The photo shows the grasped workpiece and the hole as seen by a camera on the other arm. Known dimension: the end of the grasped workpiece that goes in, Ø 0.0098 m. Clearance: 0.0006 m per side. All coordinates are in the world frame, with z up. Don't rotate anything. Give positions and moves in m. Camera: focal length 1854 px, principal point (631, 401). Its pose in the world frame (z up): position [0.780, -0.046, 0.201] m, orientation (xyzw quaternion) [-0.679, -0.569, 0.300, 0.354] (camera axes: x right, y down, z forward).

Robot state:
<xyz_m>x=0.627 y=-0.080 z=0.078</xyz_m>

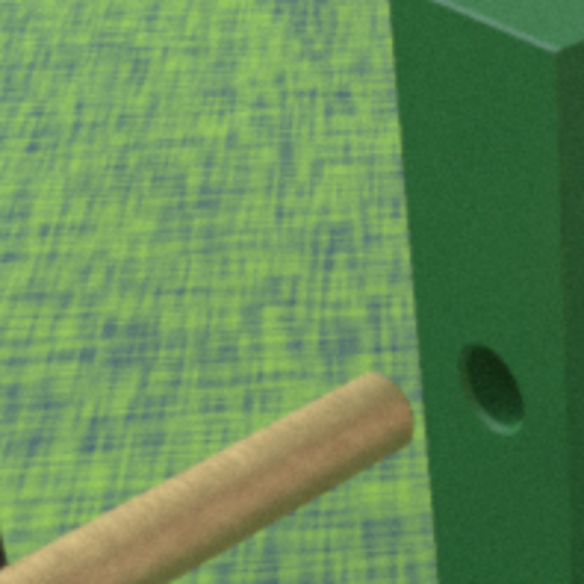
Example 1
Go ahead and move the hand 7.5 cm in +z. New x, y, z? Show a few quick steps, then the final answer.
Now at x=0.627 y=-0.080 z=0.078
Move by x=0.000 y=0.000 z=0.075
x: 0.627 + 0.000 = 0.627
y: -0.080 + 0.000 = -0.080
z: 0.078 + 0.075 = 0.153
Answer: x=0.627 y=-0.080 z=0.153
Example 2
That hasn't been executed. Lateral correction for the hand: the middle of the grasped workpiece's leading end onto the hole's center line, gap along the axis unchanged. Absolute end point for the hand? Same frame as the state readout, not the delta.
x=0.627 y=-0.080 z=0.073
